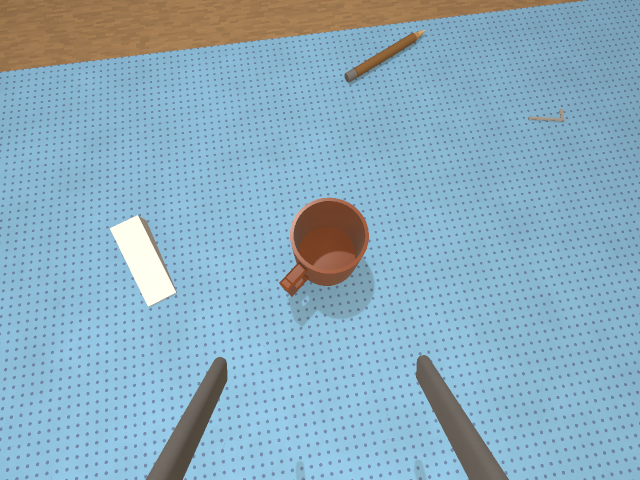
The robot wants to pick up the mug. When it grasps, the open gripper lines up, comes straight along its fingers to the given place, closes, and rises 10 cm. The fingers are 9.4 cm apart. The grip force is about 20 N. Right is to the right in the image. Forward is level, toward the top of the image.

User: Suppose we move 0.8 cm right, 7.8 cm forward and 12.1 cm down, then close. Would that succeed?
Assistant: No
